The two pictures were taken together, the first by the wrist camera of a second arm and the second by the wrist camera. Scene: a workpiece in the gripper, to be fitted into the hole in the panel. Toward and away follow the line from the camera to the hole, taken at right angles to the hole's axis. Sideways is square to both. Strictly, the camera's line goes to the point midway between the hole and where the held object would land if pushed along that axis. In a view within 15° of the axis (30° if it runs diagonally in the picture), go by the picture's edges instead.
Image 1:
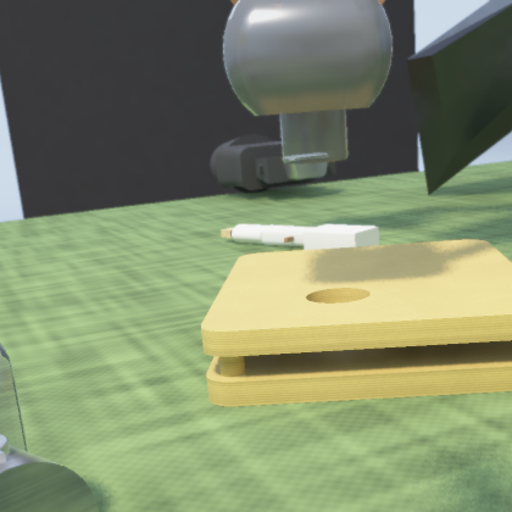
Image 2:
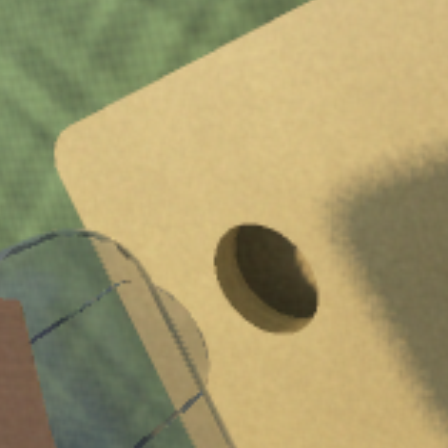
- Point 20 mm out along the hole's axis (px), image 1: [332, 202]
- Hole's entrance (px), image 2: [264, 279]
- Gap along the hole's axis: 28.5 mm
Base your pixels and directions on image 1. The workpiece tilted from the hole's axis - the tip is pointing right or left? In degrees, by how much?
0°
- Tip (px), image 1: [315, 160]
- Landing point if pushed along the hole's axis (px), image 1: [323, 290]
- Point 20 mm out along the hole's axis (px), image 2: [175, 346]
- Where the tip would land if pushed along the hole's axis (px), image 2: [286, 244]
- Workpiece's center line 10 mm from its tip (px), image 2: [97, 383]
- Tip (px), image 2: [154, 341]
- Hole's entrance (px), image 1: [337, 295]
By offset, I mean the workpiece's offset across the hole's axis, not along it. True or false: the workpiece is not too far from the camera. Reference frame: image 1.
False
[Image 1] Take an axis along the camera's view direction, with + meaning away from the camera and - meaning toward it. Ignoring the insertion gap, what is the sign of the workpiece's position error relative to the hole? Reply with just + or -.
+
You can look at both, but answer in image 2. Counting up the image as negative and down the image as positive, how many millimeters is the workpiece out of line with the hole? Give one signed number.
-1.7 mm
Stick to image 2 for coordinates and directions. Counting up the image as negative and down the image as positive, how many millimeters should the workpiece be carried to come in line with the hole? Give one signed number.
+1.7 mm
